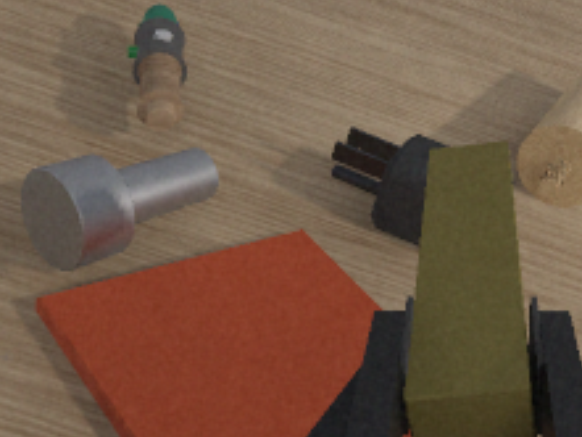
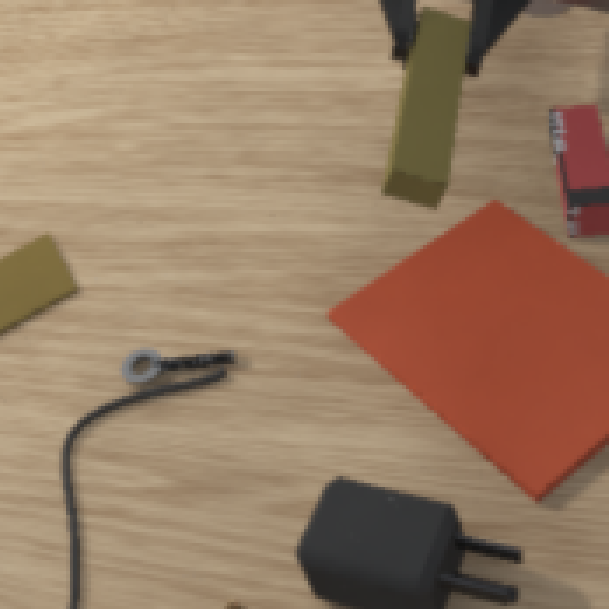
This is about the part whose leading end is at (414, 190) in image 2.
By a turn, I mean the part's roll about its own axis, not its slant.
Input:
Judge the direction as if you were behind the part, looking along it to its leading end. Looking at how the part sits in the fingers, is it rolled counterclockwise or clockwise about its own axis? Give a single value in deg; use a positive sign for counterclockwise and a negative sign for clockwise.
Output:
7.1
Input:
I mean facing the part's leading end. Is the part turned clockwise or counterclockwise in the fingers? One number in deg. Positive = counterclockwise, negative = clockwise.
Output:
-7.1
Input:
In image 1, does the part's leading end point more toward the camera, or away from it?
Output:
Away
